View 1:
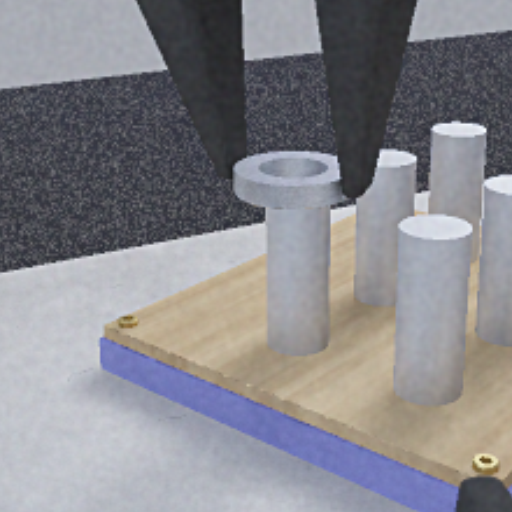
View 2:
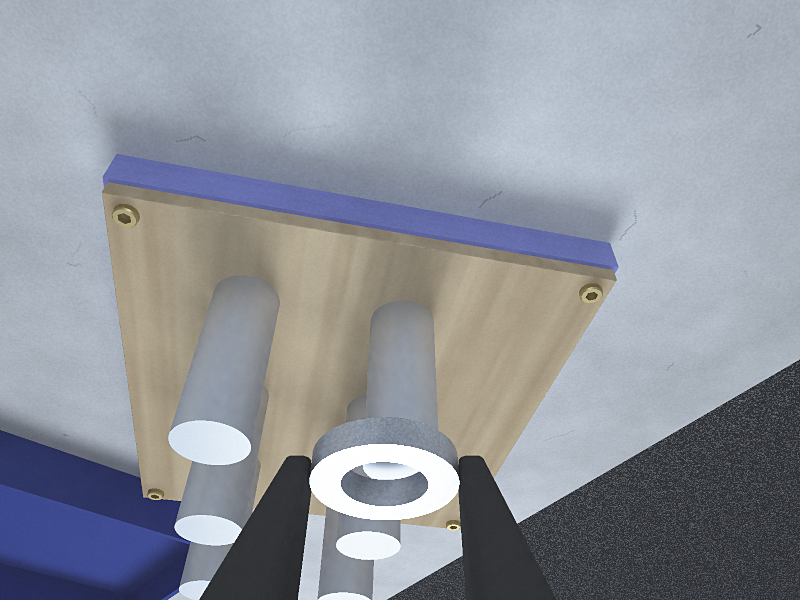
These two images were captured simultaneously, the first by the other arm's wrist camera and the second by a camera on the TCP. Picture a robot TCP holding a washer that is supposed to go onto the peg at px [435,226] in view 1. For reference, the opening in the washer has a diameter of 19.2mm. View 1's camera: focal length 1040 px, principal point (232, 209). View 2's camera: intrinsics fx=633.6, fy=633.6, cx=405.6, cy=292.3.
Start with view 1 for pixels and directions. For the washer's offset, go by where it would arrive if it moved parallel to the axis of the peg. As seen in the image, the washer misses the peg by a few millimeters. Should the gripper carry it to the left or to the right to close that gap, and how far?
To the right, 37.9 mm
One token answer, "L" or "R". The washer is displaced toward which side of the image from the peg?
L
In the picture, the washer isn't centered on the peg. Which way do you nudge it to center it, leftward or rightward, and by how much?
Rightward, 37.9 mm
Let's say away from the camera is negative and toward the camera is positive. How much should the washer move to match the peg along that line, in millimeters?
+14.5 mm
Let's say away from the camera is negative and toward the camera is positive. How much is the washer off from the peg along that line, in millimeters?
-14.5 mm
